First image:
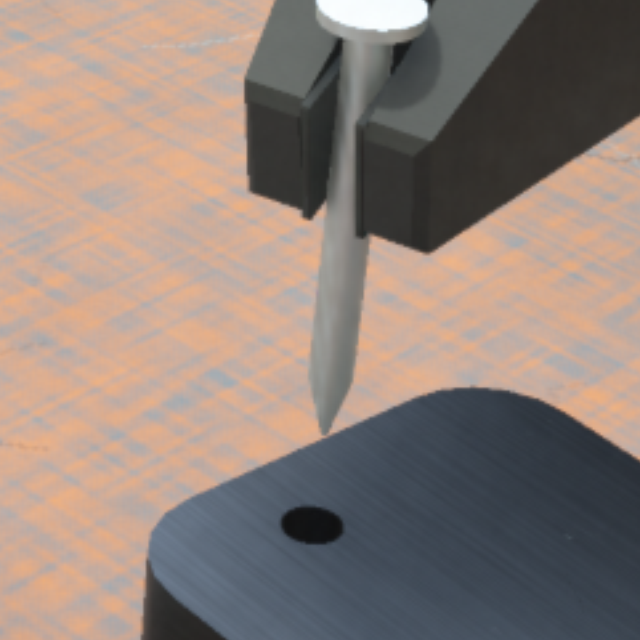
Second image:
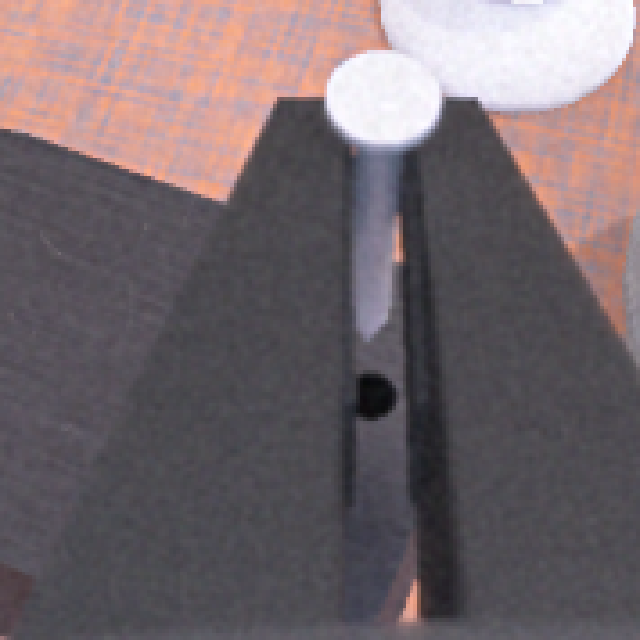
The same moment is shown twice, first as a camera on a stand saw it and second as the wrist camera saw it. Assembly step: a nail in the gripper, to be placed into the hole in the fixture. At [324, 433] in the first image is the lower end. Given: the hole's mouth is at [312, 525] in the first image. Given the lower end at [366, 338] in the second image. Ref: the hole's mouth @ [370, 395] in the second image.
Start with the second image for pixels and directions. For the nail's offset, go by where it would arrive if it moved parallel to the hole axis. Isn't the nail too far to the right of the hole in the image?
No
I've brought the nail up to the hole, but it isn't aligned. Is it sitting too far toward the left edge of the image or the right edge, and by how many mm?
The left edge, 0.7 mm
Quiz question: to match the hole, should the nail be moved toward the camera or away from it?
Toward it
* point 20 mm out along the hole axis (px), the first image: [337, 297]
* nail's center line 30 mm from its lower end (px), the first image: [366, 61]
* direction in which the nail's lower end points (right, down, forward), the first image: [-0.07, 0.83, 0.55]
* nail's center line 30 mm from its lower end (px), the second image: [380, 133]
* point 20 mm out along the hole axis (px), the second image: [379, 289]
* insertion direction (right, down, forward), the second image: [-0.02, 0.58, 0.81]
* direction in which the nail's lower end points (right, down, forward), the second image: [-0.02, 0.58, 0.81]
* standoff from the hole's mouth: 9.2 mm
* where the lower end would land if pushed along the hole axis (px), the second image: [363, 384]
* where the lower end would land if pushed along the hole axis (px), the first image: [312, 536]
